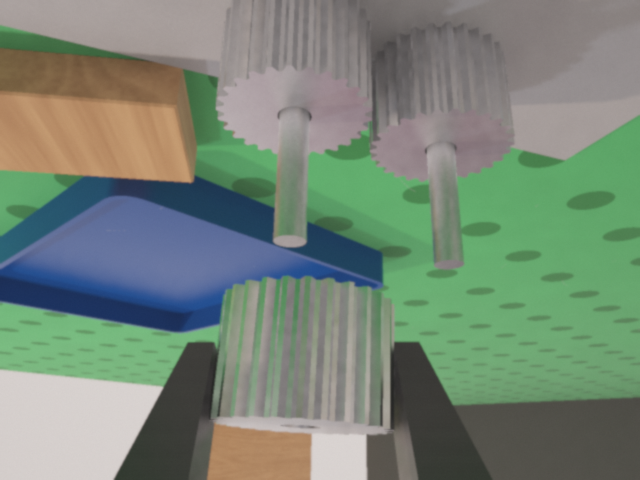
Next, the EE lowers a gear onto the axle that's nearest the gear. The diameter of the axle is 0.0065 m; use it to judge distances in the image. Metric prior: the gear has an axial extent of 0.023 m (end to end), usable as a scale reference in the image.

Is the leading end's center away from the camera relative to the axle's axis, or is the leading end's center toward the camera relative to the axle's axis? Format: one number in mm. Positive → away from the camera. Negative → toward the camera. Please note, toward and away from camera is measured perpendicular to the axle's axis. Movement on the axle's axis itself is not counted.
5
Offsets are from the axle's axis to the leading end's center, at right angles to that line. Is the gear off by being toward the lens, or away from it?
Away from the lens, 5 mm.
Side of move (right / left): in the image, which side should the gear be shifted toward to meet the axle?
Left
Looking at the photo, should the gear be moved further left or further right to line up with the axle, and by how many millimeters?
Further left, 4 mm
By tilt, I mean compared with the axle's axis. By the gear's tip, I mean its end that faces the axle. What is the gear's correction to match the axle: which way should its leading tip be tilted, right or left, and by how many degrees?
Left, 2 degrees
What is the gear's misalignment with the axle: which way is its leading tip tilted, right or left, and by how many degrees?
Right, 2 degrees
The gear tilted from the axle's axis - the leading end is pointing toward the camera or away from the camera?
Away
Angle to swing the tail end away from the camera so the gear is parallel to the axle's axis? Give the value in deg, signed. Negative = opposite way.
2
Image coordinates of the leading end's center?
[308, 304]
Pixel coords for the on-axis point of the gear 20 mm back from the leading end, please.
[302, 409]
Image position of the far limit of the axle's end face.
[289, 247]
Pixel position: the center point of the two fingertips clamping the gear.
[304, 358]
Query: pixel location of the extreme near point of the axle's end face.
[289, 235]
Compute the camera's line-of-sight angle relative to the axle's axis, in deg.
69°
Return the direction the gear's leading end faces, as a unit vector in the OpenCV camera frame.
[0.05, -0.92, 0.40]
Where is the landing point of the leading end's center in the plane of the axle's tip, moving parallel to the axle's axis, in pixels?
[310, 250]
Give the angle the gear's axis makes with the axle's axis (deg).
3°
